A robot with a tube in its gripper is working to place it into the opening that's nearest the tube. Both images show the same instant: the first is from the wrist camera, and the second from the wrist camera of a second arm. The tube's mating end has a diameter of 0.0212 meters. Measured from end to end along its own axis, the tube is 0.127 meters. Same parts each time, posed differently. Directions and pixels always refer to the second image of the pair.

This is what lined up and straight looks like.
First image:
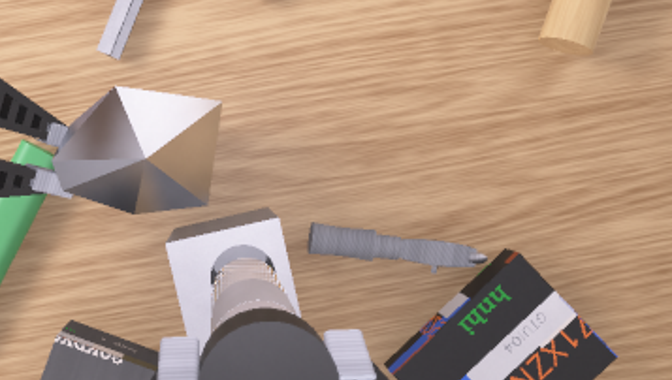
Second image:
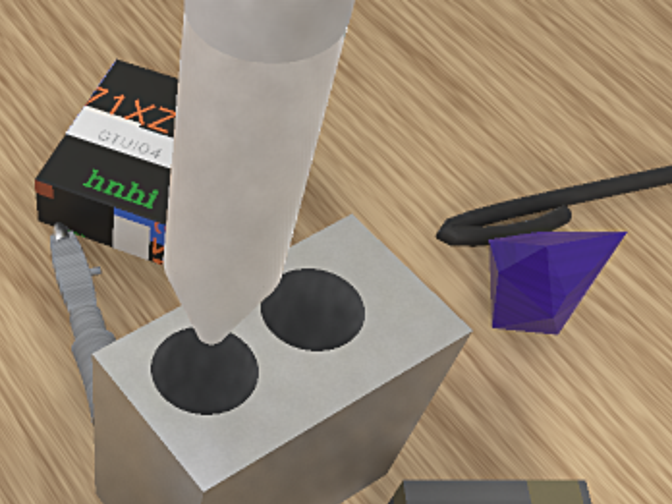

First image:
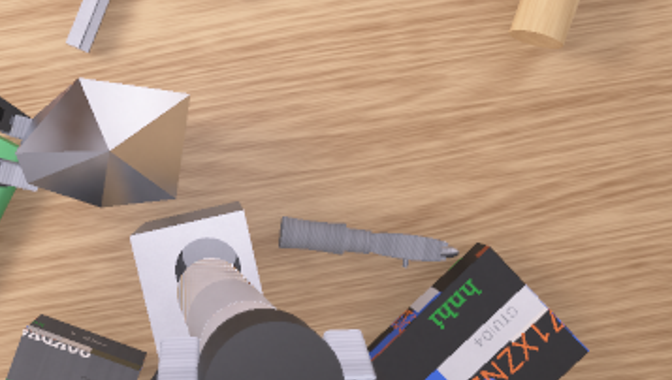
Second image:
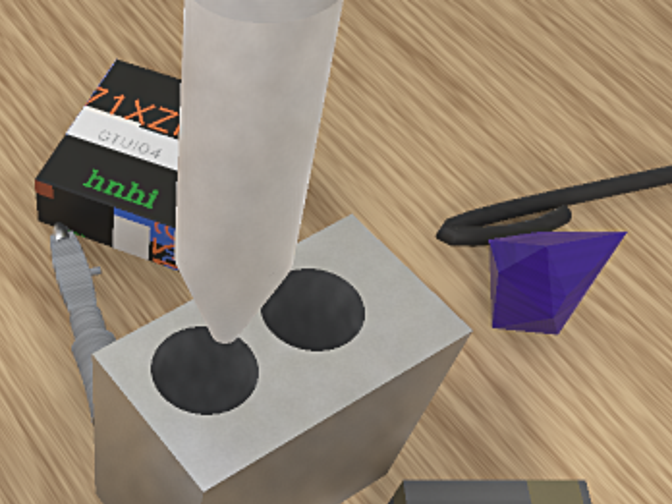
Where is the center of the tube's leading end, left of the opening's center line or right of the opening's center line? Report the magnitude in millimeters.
right, 2.7 mm
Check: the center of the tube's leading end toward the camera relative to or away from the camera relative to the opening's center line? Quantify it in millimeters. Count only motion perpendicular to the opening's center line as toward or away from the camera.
away, 0.7 mm
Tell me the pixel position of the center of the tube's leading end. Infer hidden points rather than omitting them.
x=224, y=333
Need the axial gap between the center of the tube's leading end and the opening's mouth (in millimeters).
11.1 mm

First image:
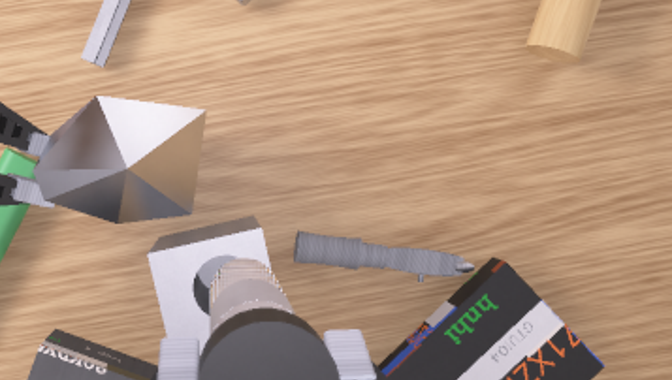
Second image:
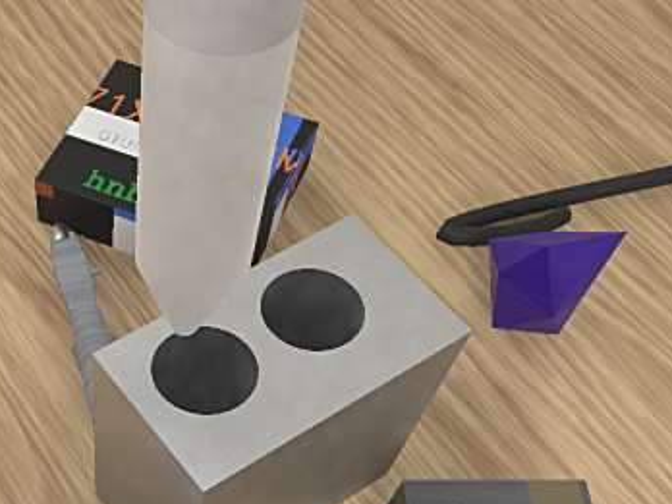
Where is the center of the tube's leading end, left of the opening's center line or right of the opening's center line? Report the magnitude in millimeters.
left, 5.5 mm
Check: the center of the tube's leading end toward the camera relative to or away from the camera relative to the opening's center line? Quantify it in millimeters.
away, 2.9 mm
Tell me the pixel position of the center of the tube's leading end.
x=184, y=325
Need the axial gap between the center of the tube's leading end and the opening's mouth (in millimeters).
9.3 mm

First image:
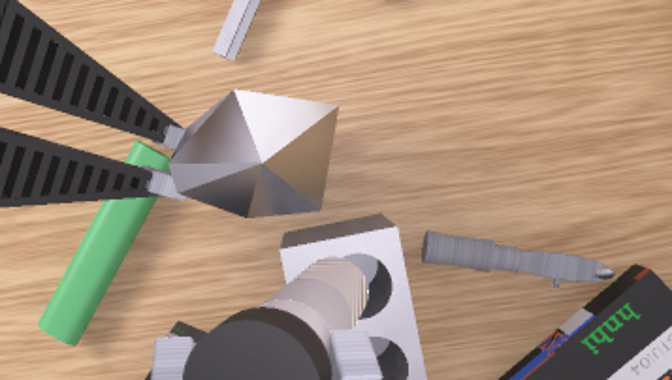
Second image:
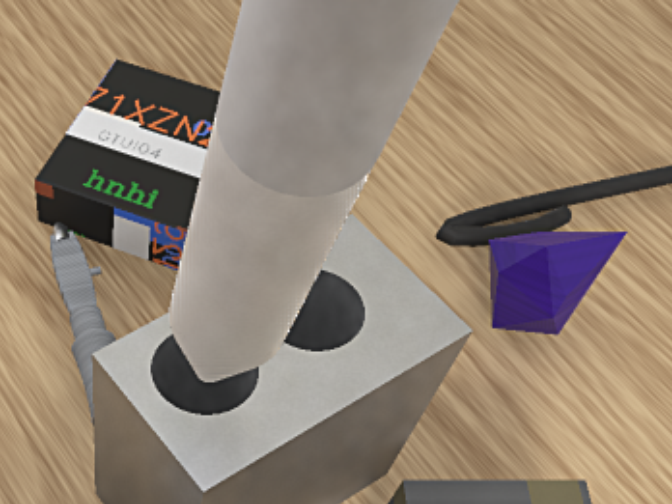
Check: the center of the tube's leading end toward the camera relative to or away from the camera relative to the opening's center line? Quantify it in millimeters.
toward, 6.6 mm
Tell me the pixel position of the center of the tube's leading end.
x=208, y=370
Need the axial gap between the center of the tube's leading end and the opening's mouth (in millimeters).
8.5 mm

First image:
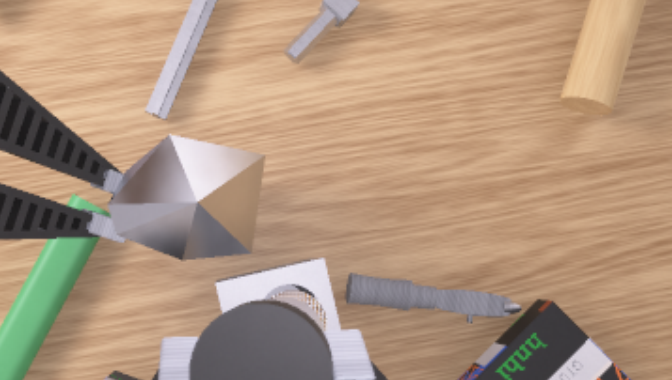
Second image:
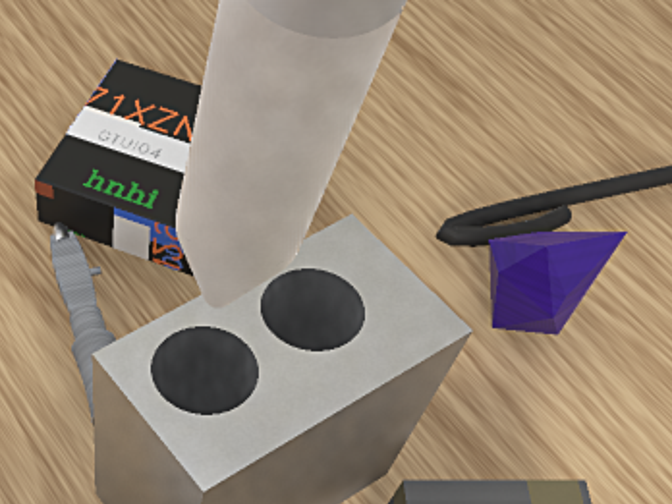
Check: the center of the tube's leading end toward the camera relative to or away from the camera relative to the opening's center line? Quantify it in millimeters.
0.0 mm
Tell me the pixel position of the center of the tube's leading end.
x=217, y=295
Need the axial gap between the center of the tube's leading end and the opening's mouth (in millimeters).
22.0 mm

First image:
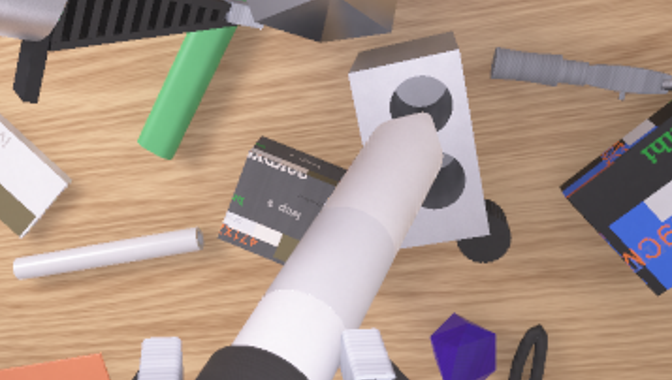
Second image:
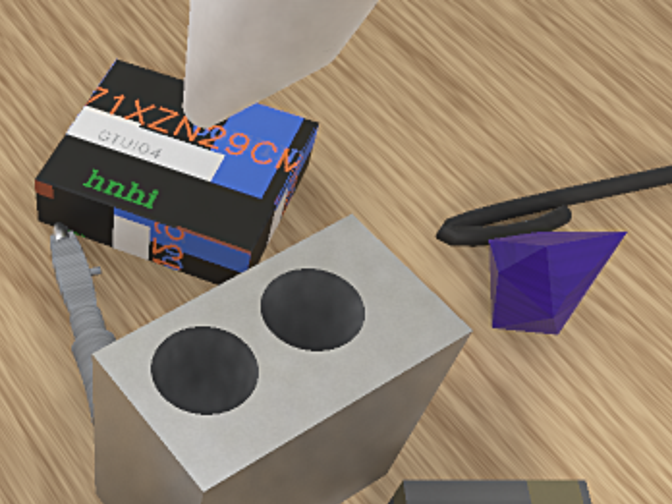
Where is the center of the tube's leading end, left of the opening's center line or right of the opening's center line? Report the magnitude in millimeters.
left, 7.0 mm
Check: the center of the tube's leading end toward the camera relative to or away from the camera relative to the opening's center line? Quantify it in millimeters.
toward, 3.7 mm
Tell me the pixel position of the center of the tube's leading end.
x=199, y=111
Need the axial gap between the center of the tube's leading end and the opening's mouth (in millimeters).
61.7 mm
